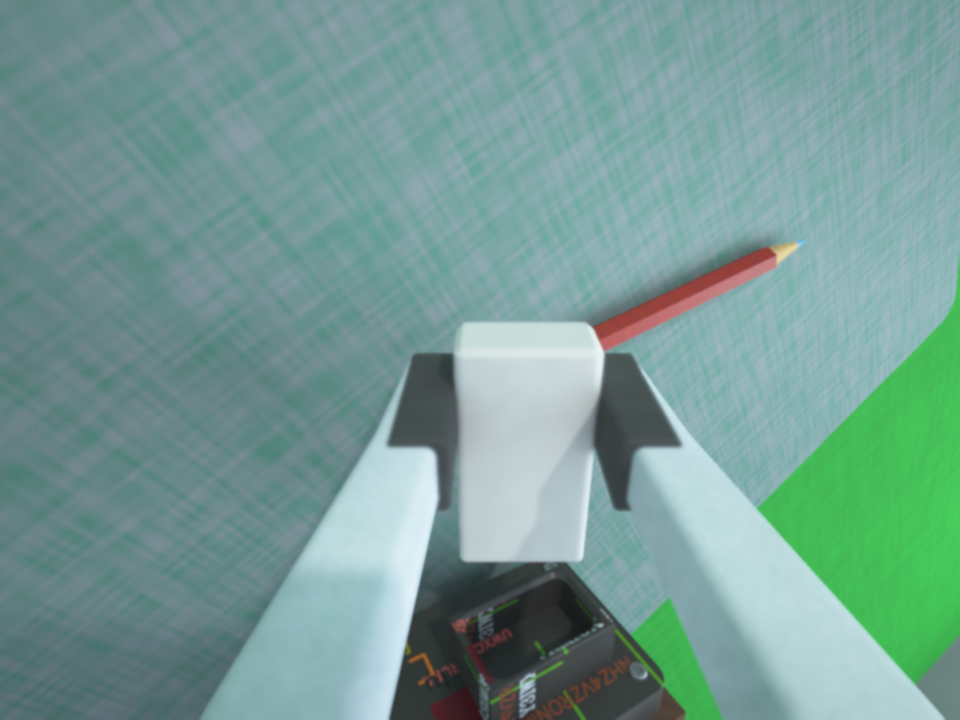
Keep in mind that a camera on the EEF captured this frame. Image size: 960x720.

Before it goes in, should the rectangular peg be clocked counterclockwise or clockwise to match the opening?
counterclockwise
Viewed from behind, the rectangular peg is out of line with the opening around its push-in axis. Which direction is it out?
Clockwise
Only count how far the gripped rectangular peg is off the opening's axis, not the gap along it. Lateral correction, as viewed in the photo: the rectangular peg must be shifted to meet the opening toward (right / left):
Right
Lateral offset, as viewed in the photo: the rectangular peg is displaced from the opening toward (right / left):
Left
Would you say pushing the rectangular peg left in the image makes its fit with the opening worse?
Yes
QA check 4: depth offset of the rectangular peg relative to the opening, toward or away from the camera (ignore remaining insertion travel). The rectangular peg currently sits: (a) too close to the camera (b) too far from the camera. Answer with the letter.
b
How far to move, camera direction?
4 mm toward the camera.
